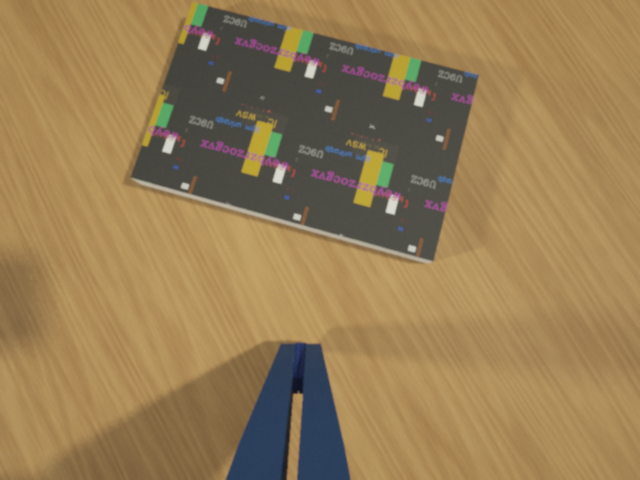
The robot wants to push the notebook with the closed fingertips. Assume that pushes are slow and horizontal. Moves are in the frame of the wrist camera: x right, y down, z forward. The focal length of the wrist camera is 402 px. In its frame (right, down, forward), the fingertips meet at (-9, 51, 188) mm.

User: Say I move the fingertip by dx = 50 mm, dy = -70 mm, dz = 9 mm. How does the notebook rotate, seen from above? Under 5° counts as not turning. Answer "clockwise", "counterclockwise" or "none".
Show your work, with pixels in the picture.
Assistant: The push goes from (301, 349) to (403, 201).
In the picture, it goes mostly up.
The center of mass is at (307, 130).
The push's line passes right of the center of mass.
Pushing up, right of the center of mass, turns it counterclockwise.
Answer: counterclockwise
